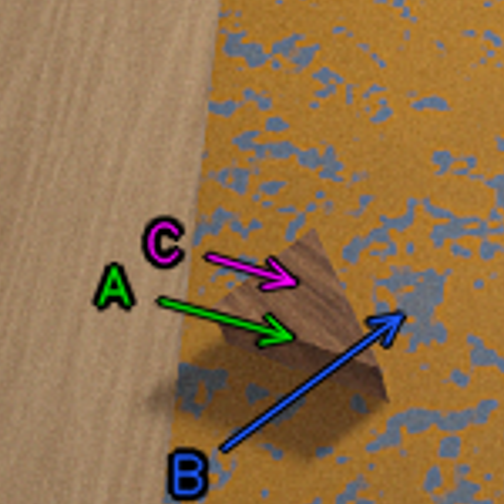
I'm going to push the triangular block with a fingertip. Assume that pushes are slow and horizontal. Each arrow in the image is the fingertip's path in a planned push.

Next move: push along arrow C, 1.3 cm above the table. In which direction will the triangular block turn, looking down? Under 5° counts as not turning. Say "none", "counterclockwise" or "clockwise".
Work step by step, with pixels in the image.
The push goes from (208, 256) to (292, 282).
In the image, it goes mostly right.
The center of mass is at (307, 317). Projected to the push's height, it's at (305, 311).
The push's line passes above the center of mass.
Pushing right, above the center of mass, turns it clockwise.
Answer: clockwise
